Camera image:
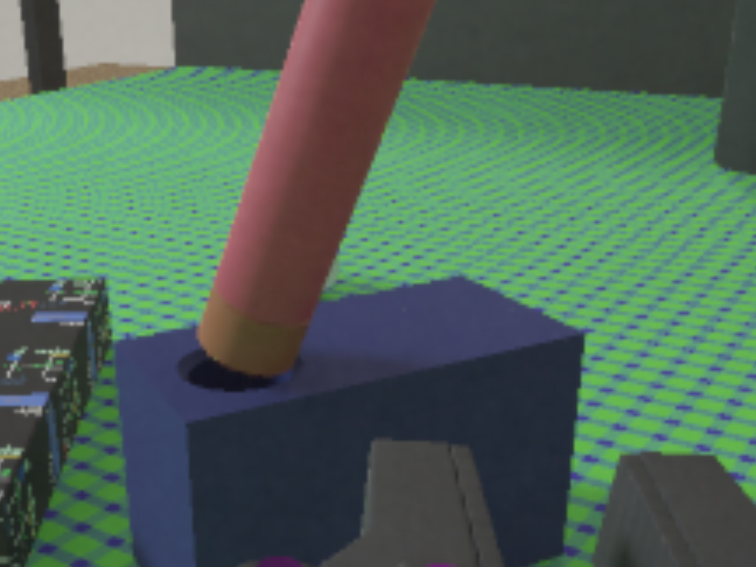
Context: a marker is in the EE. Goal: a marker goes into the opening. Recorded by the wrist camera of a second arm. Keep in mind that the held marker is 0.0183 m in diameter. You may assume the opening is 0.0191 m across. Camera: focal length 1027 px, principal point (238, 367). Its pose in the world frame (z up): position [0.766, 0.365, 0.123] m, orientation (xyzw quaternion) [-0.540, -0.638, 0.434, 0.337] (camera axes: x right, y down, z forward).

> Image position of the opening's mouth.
(239, 365)

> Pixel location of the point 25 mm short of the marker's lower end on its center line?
(288, 227)

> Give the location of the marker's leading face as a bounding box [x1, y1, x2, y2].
[201, 325, 287, 376]

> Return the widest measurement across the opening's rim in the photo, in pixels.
105

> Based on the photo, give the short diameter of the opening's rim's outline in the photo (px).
42

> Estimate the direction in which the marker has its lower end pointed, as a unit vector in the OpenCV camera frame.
[-0.29, 0.81, 0.50]

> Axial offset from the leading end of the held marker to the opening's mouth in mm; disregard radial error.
3.0 mm

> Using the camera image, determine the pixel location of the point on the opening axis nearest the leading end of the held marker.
(238, 349)

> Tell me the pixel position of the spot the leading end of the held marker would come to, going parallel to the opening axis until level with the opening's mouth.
(245, 365)

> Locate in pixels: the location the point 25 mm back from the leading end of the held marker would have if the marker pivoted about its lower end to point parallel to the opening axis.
(239, 214)

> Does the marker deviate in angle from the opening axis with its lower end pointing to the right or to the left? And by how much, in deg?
19 degrees left

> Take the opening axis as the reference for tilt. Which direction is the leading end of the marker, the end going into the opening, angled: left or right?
left

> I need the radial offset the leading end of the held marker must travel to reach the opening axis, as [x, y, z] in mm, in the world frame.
[-0.3, -1.2, 0.0]

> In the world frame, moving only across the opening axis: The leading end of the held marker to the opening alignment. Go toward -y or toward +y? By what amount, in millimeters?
1.2 mm -y

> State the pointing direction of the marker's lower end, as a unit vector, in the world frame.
[-0.07, -0.35, -0.93]

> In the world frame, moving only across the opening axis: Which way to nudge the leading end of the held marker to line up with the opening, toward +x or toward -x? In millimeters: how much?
0.3 mm -x

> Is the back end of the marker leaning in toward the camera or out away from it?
toward

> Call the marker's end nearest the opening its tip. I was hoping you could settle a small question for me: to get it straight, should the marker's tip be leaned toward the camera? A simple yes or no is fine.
Yes

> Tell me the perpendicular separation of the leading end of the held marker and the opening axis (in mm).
1.2
